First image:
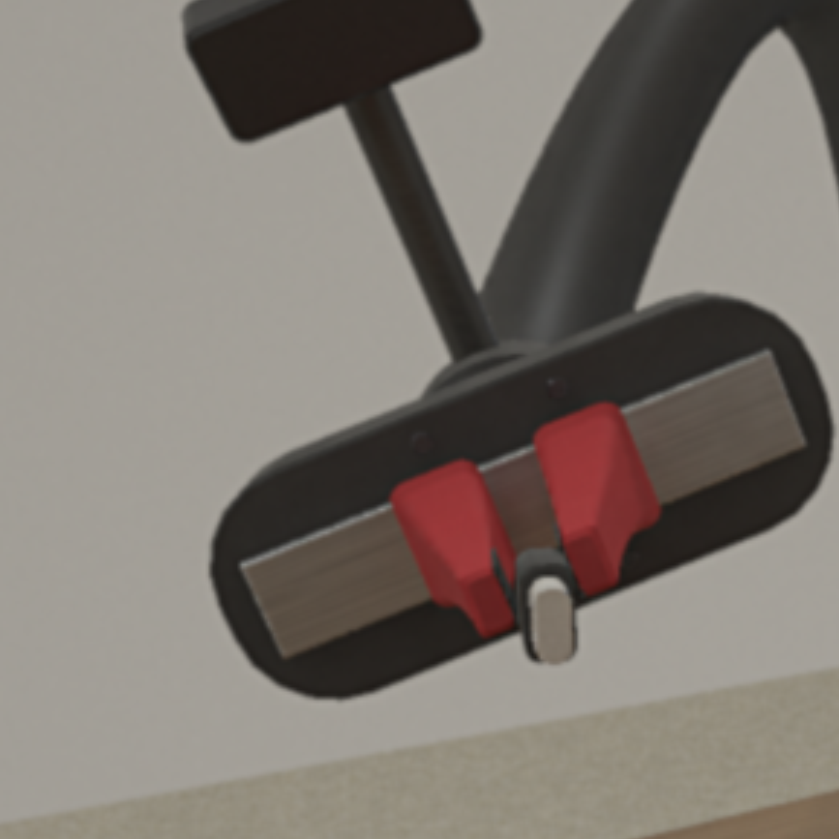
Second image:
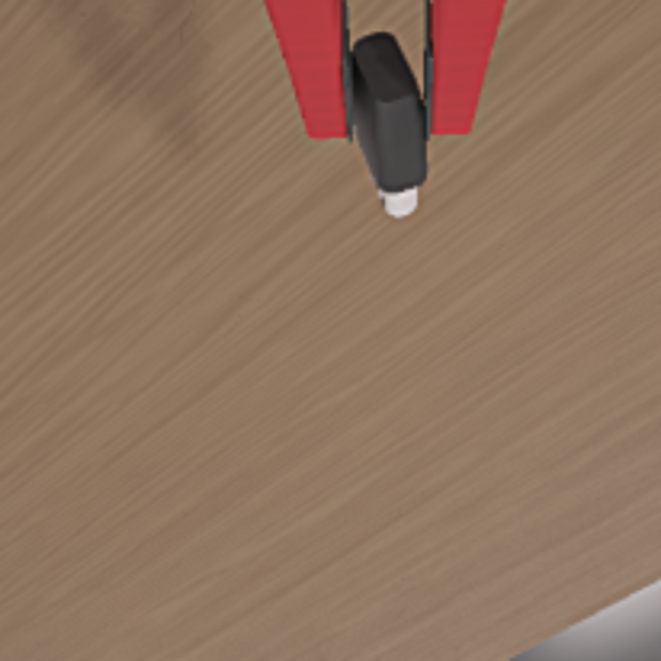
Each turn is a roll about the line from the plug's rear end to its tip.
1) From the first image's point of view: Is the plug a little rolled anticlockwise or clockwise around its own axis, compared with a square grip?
clockwise
